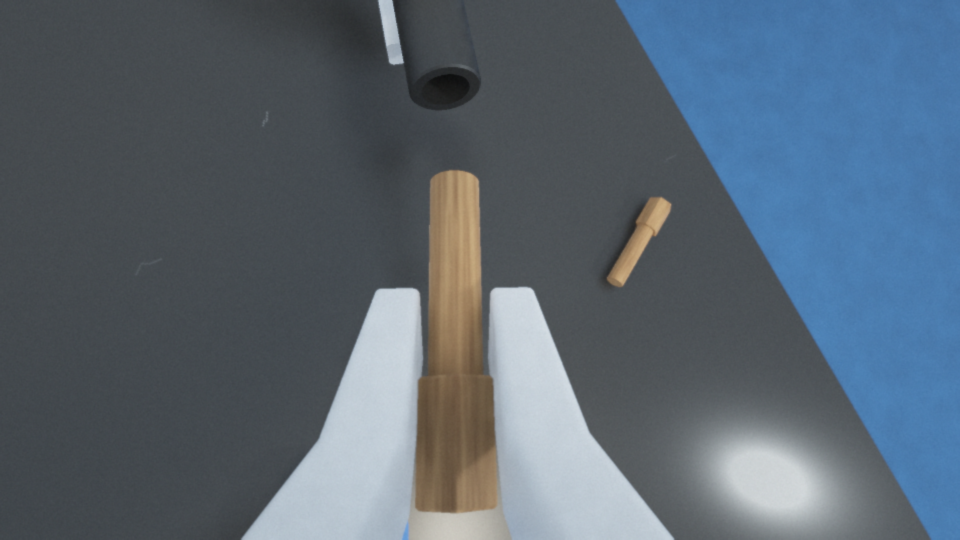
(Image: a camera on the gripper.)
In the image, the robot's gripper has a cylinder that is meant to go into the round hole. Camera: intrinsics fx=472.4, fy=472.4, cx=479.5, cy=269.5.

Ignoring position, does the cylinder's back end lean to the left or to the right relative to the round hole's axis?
left

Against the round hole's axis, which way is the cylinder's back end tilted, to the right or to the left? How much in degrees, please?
9 deg left

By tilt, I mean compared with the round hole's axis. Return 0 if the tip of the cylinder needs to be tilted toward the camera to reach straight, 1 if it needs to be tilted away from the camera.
0

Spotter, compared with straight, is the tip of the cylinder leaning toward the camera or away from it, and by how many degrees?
Away from the camera, 7°

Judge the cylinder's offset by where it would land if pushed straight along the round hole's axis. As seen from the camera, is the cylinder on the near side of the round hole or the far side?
near

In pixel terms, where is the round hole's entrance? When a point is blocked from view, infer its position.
(445, 90)

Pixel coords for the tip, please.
(454, 183)

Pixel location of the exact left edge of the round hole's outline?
(421, 94)

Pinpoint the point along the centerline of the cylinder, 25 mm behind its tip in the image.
(455, 314)

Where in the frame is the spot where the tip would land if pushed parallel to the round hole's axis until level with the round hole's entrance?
(434, 79)
